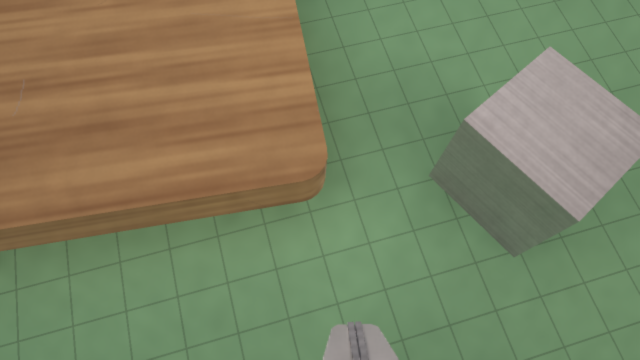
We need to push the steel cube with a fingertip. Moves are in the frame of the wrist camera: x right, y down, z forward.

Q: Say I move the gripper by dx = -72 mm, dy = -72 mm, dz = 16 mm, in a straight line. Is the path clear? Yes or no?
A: Yes

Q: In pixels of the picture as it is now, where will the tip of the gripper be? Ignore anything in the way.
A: (46, 11)

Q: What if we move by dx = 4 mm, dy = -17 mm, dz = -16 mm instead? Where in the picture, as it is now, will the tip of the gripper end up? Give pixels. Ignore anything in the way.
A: (386, 267)
